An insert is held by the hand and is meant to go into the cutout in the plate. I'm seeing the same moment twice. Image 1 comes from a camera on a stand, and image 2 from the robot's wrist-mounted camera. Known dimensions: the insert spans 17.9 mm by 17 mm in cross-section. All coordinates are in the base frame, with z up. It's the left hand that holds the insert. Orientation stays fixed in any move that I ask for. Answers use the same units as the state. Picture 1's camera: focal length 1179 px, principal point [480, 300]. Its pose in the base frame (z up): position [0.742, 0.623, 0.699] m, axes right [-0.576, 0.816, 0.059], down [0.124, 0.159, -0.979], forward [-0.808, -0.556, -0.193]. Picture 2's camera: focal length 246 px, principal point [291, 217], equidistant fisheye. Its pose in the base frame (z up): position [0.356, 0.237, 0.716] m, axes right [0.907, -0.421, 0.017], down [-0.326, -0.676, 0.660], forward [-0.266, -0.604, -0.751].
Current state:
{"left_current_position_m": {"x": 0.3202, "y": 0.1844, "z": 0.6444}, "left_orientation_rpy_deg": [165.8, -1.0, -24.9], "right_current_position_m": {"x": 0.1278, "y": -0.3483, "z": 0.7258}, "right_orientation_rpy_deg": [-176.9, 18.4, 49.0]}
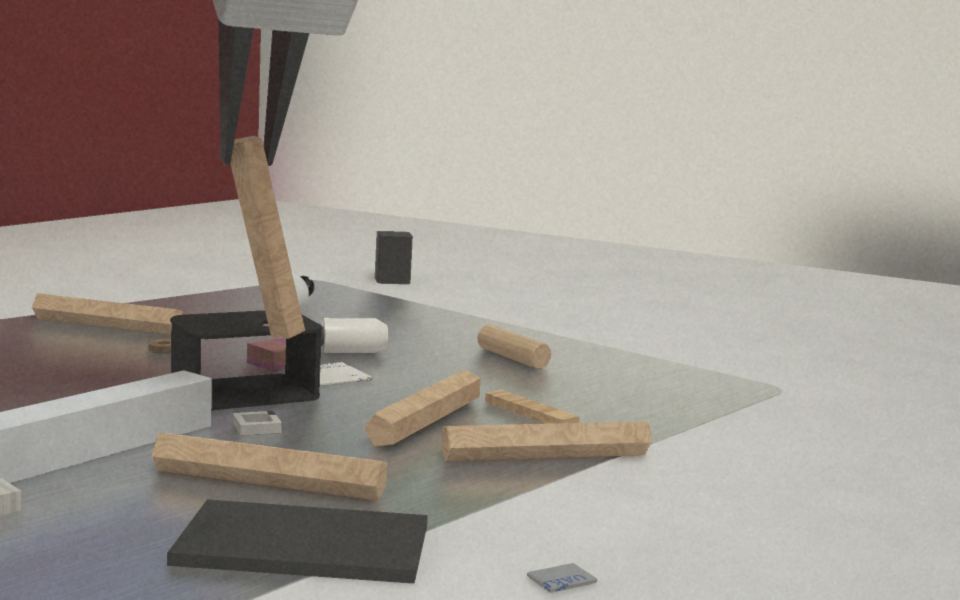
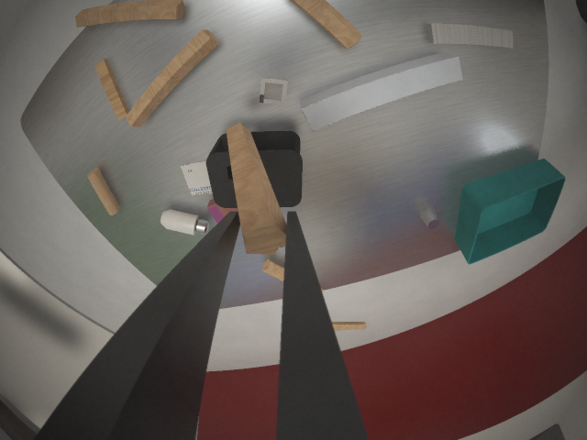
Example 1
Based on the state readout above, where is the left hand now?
{"x": 0.3202, "y": 0.1844, "z": 0.6444}
